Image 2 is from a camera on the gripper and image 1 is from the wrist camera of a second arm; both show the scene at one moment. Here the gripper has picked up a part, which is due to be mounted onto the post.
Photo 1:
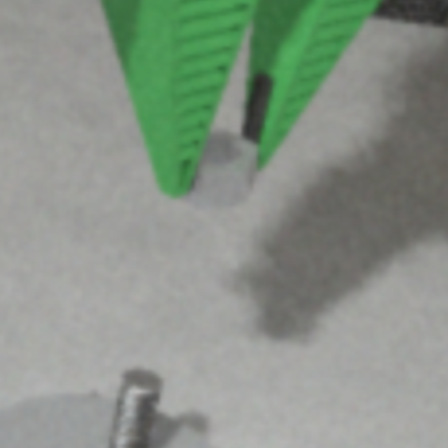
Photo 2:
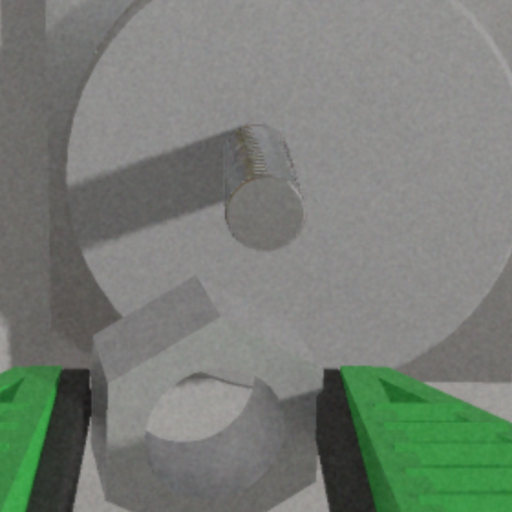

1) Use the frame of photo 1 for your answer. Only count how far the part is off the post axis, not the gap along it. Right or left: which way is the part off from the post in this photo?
It's off to the right.
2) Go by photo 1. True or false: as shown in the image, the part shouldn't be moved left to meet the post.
False
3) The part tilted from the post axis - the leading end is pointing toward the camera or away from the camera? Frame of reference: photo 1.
away
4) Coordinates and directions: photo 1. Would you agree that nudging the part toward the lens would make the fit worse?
No
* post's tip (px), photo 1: (142, 379)
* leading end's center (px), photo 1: (212, 187)
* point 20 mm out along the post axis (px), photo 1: (158, 304)
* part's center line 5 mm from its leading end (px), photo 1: (213, 167)
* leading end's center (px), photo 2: (190, 382)
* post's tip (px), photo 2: (265, 214)
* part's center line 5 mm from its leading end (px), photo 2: (204, 411)
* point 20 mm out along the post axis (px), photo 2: (276, 276)
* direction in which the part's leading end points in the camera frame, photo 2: [-0.22, -0.24, 0.94]
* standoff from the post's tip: 46.7 mm
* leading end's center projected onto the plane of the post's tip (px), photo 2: (194, 203)
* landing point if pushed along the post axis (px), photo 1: (172, 371)
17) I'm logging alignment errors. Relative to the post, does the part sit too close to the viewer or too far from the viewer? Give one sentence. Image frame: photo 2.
It sits too close to the viewer.
